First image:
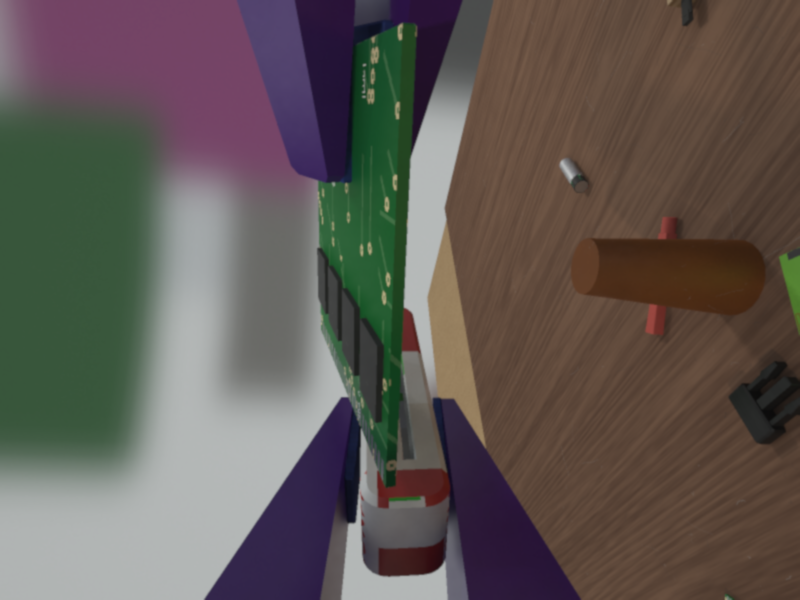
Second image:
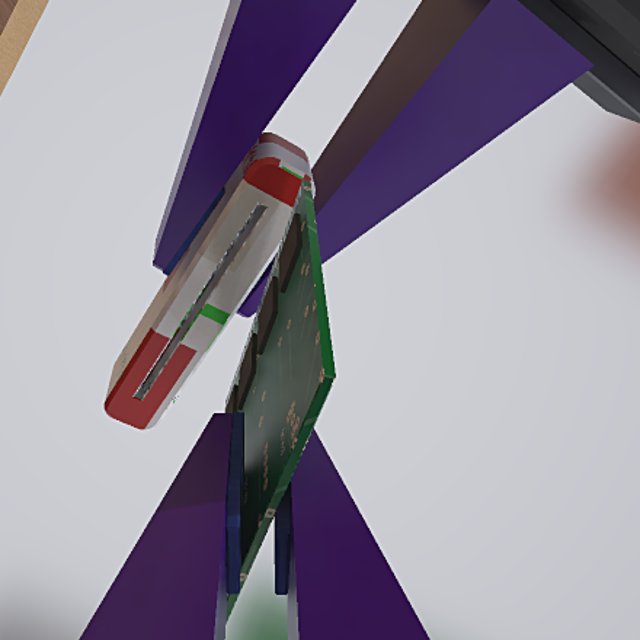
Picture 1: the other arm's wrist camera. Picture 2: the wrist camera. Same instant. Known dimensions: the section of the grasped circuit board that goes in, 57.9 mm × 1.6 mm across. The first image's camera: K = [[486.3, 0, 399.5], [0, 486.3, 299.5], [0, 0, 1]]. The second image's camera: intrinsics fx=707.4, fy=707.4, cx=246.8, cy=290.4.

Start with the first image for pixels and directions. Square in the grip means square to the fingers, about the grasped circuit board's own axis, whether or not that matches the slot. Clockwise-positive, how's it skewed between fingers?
+16°

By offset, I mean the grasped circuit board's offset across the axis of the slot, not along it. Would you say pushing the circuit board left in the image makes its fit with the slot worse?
Yes

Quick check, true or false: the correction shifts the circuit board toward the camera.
False

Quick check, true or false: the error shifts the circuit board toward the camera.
True

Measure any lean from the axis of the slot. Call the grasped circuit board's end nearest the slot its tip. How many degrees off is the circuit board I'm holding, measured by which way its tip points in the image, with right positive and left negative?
-2°

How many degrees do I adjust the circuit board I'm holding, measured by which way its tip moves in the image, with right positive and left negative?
2°

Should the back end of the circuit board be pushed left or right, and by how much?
Left, 2°

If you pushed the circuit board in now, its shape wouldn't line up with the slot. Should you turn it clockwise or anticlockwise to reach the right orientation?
Turn it clockwise.

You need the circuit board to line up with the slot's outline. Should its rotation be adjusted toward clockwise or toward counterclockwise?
It should be adjusted toward clockwise.

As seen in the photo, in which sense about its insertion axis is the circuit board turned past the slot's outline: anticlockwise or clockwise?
anticlockwise
